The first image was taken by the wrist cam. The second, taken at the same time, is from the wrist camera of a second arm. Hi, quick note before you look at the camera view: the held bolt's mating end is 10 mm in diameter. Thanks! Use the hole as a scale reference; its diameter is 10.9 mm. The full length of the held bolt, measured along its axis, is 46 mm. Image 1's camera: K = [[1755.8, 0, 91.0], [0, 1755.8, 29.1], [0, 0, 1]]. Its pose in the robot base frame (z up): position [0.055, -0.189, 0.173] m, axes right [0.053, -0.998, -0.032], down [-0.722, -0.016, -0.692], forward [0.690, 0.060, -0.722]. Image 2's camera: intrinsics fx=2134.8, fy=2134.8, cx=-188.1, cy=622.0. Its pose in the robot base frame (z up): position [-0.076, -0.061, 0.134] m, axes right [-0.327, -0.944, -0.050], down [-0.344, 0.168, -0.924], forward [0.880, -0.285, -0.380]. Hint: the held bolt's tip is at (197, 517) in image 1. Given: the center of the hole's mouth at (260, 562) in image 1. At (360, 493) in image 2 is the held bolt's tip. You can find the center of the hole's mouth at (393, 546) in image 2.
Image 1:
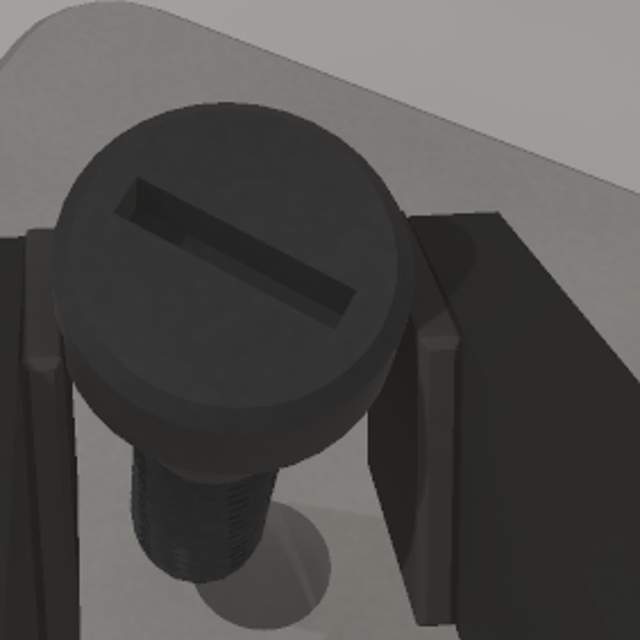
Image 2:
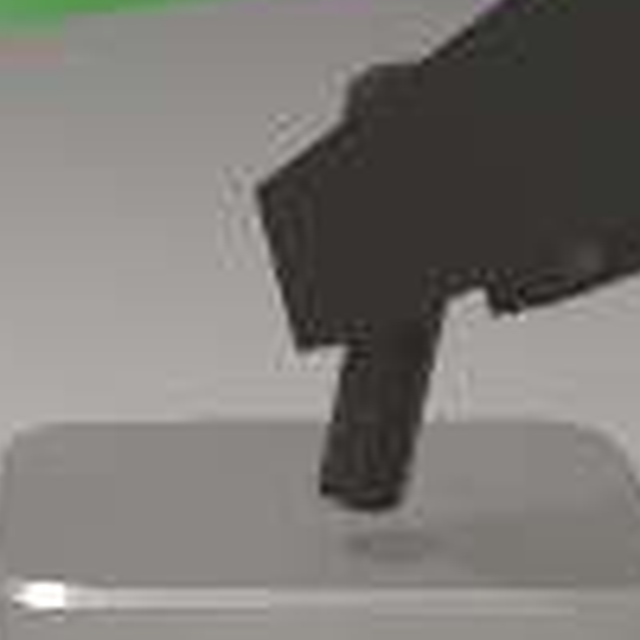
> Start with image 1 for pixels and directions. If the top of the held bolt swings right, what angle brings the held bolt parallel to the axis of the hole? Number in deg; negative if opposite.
-2

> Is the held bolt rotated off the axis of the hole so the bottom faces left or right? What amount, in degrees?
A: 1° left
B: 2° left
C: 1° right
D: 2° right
B

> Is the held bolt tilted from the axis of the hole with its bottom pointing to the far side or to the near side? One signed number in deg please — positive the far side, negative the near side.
11

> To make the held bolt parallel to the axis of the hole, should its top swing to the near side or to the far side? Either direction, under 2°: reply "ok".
far side

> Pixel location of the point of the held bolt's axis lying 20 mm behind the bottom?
(209, 425)

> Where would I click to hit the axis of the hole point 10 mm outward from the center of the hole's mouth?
(265, 498)

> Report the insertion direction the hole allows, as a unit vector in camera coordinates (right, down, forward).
[0.03, 0.69, 0.72]

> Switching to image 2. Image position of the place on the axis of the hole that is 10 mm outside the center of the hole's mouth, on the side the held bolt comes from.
(398, 462)

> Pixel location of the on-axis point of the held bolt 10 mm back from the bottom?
(376, 413)

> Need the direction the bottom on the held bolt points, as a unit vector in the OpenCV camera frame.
[-0.05, 0.84, 0.54]

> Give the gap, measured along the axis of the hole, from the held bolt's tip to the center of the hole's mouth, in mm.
7.2

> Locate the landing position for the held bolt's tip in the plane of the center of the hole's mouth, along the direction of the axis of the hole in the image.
(357, 553)

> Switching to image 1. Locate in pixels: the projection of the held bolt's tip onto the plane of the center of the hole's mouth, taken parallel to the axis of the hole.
(196, 563)

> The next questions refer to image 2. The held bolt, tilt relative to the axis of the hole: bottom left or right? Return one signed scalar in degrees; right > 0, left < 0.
-8

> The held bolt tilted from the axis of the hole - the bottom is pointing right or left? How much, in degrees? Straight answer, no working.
8° left
